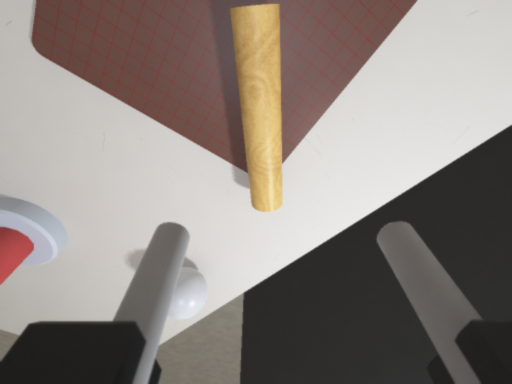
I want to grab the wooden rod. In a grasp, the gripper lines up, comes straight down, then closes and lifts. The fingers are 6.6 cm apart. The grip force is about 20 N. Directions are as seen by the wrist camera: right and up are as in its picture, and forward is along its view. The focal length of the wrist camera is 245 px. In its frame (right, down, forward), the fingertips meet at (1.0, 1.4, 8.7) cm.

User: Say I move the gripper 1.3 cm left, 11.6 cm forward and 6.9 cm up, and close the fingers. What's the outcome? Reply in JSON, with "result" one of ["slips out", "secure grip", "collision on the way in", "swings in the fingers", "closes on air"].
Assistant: {"result": "secure grip"}

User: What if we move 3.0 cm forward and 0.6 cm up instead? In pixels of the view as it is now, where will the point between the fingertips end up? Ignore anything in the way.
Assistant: (276, 209)

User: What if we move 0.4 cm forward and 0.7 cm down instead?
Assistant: (282, 249)

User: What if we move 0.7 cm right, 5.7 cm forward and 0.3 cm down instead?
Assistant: (284, 221)

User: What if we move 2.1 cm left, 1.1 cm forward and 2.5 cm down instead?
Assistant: (226, 289)

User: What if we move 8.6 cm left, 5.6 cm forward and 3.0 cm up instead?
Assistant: (124, 164)

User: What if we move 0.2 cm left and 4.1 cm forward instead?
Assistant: (271, 219)

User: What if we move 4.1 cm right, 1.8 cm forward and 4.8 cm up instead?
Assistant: (373, 114)

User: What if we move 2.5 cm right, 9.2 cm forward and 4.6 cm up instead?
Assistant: (303, 147)
